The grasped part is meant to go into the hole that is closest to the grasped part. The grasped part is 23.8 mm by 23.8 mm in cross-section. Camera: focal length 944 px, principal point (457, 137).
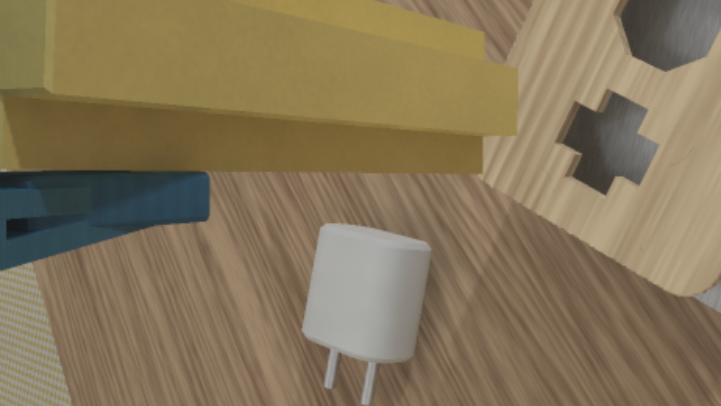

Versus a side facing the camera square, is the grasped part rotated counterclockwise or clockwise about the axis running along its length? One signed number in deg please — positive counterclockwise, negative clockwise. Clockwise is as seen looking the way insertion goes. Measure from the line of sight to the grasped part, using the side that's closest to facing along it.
+8.1
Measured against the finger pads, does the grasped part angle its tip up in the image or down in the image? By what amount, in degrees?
2.0° down
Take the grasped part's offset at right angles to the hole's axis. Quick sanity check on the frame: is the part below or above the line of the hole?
Above
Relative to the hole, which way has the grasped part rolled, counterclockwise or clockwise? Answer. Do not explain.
Counterclockwise
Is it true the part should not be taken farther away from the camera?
No
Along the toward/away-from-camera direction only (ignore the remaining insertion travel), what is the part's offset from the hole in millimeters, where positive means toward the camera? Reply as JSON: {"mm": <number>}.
{"mm": 2}
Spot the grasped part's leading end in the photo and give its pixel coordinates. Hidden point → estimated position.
(456, 103)
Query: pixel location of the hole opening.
(605, 143)
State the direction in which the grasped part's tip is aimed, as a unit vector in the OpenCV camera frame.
[0.49, 0.04, 0.87]
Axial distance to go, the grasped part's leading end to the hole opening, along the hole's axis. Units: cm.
7.9 cm
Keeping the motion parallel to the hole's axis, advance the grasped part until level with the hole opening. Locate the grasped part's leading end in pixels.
(614, 124)
